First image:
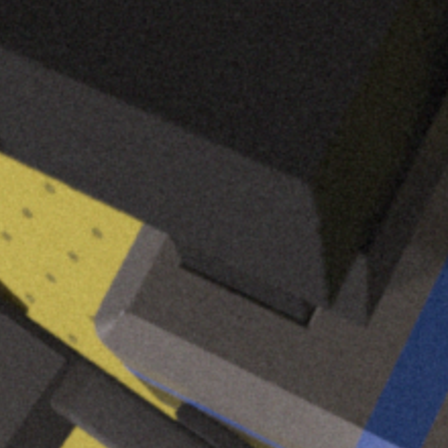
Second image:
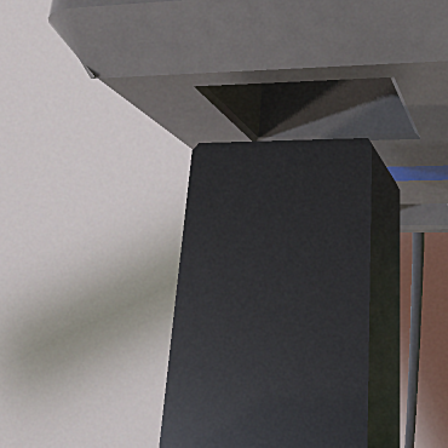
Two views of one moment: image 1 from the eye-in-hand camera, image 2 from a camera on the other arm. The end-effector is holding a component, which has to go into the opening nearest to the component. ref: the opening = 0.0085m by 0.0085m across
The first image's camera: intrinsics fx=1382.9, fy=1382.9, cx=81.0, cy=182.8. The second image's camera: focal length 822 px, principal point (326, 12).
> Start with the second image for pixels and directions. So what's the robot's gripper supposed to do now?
It's lined up and straight, so push it straight in.
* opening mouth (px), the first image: (275, 233)
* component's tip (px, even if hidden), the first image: (274, 234)
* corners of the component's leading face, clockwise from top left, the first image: (245, 154), (360, 205), (303, 318), (188, 263)
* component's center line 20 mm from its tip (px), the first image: (248, 124)
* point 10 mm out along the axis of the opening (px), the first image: (264, 187)
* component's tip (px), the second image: (303, 163)
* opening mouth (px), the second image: (315, 114)
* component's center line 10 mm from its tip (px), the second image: (291, 396)
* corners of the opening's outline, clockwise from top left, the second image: (201, 88), (388, 79), (415, 137), (257, 142)
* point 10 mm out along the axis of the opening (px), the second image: (305, 338)
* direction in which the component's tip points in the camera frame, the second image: [0.04, -0.90, 0.43]
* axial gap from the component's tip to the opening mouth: 2 mm
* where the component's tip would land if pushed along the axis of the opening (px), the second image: (306, 117)
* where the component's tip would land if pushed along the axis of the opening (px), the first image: (276, 244)
